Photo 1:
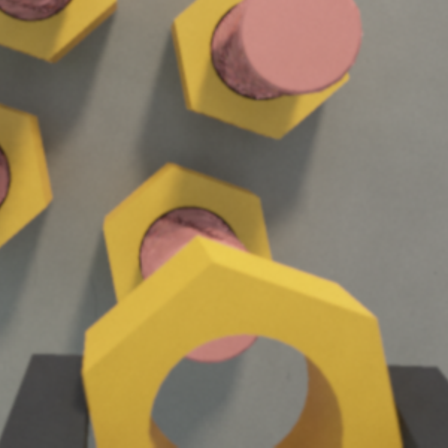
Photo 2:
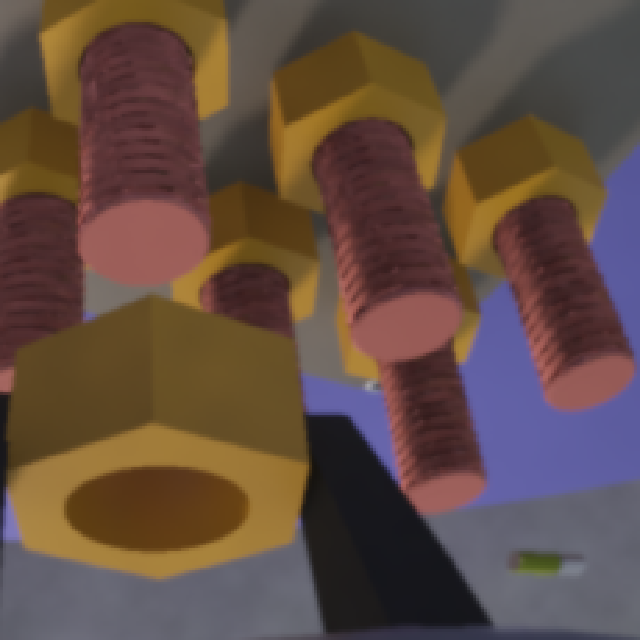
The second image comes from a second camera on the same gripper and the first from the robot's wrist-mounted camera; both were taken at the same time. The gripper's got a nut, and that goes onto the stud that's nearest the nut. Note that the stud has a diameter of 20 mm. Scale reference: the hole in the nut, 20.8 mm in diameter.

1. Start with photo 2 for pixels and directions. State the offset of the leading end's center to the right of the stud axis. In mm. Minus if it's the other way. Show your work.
Leading end at (157, 390), stud at (144, 245)
Gap along the axis ≈ 27.3 mm
Pushed straight on, it lands at (151, 227)
Its miss has a component of 7.1 px right
Scale that way ≈ 7.03 px/mm
Offset = 7.1 / 7.03 = 1.0 mm
Final answer: 1.0
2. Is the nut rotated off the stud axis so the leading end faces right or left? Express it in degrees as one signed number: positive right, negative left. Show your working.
Leading end at (157, 390)
10 mm back along its center line: (157, 459)
If it were straight, that would be at (158, 461)
The difference has a component of 1.6 px left
At about 8.67 px/mm, that's 1.6 / 8.67 = 0.2 mm
Its tail end leans asin(0.2 / 10) = 1° that way, so its leading end points right
Final answer: 1
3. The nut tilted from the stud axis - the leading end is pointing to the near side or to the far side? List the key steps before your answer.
If it were straight, the nut would be seen about 56° from end-on
It's seen about 55° from end-on
Its tail end leans 56 - 55 = 1° to the near side, so its leading end points to the far side
Final answer: far side
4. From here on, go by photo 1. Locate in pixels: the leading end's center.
(225, 379)
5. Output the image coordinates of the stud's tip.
(208, 302)
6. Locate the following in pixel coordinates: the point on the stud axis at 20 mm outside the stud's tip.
(221, 334)
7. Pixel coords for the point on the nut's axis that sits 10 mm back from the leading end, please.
(236, 408)
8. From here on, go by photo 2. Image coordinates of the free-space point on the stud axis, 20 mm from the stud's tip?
(148, 359)
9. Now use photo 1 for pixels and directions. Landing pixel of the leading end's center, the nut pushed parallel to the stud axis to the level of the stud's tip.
(206, 326)
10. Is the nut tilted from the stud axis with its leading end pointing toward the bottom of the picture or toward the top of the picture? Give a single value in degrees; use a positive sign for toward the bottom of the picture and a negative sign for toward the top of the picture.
-1
